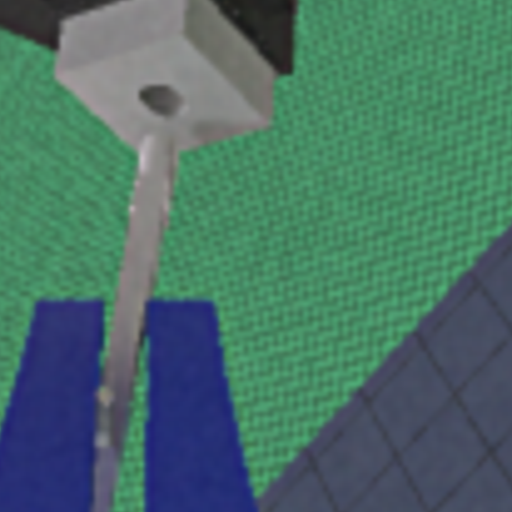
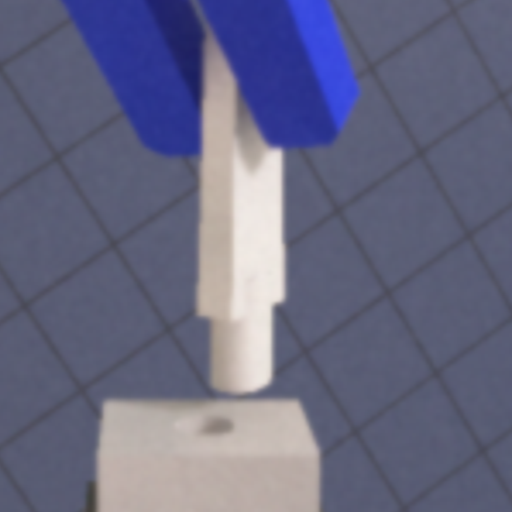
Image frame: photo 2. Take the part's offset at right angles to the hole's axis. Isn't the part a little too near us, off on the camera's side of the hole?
No
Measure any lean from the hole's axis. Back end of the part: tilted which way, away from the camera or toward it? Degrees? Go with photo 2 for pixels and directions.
Toward the camera, 4.4°
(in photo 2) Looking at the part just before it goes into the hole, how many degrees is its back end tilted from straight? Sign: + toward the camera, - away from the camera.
+4.4°
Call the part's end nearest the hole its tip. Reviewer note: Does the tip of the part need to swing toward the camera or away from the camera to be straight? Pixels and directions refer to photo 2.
The tip needs to swing 4.4° toward the camera.
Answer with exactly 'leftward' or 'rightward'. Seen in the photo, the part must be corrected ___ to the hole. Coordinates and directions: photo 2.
leftward
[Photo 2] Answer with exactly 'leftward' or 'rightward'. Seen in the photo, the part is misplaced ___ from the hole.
rightward
